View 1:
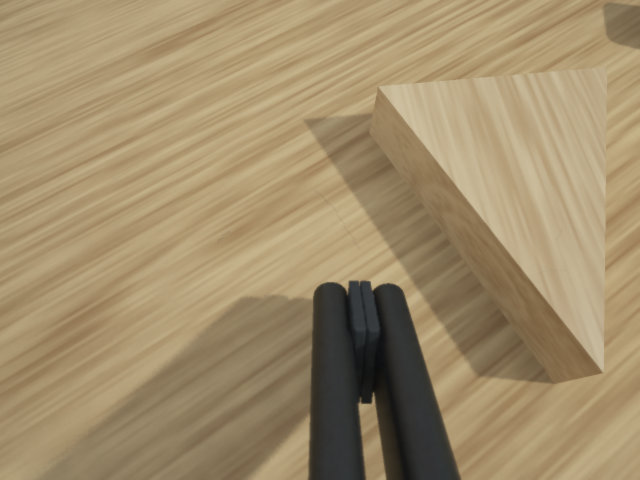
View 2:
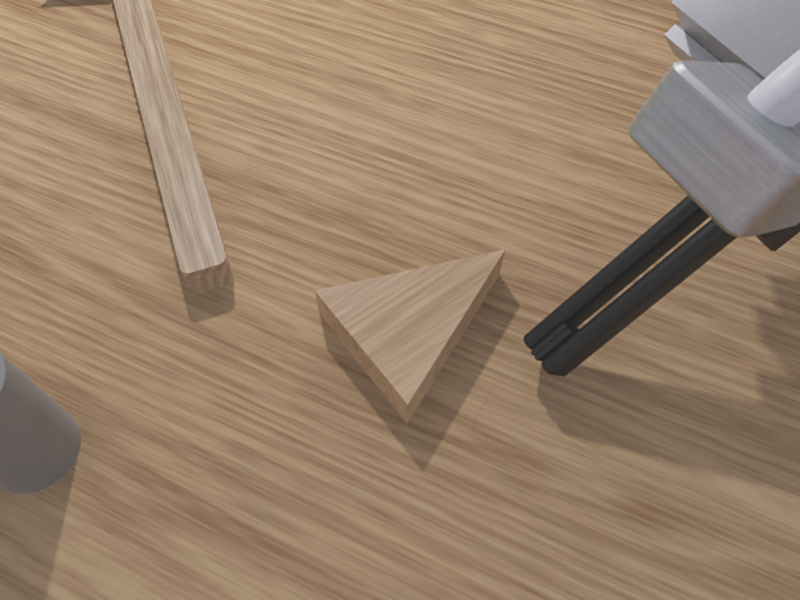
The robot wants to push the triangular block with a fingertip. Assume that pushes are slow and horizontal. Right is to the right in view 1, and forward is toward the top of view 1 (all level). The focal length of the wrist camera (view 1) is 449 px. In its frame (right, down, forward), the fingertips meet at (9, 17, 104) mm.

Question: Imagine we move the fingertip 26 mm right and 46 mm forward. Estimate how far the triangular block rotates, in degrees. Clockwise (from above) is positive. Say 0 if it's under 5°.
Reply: 25

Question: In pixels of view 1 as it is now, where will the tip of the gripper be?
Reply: (447, 150)
